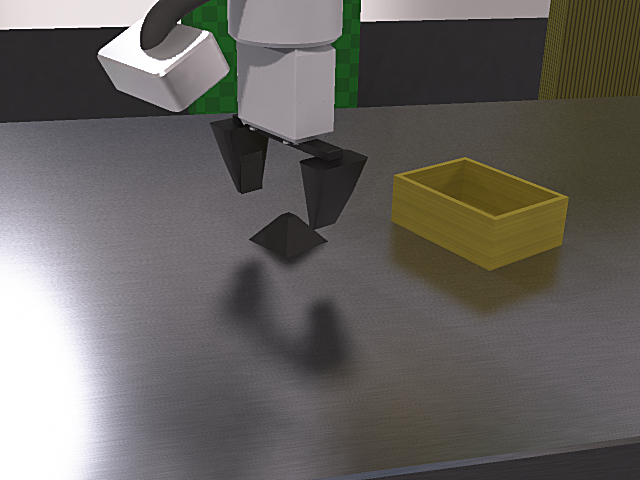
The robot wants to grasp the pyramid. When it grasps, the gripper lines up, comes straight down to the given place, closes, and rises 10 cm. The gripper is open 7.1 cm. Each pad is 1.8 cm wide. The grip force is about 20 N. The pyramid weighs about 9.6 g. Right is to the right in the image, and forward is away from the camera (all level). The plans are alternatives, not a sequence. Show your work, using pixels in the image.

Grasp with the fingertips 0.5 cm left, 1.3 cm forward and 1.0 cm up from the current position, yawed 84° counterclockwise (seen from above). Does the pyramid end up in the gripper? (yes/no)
Open fingertips: (229, 196) and (323, 176)
Their height above the table: 3.6 cm
Way in: clear.
Between the pads: nothing. They close 1.7 cm short of it.
Answer: no

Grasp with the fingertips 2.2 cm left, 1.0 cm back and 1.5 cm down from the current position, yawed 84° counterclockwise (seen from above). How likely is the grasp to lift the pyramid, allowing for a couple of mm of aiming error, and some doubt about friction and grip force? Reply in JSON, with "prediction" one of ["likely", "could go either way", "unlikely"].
Open fingertips: (198, 246) and (295, 223)
Their height above the table: 1.1 cm
Way in: a finger hits the pyramid at (300, 218).
Answer: {"prediction": "unlikely"}

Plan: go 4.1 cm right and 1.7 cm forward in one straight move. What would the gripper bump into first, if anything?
Path of the gripper's tip: (284, 207) to (347, 199)
Height above the table: 2.6 cm to 2.6 cm
Nothing is in the way.
Answer: Nothing
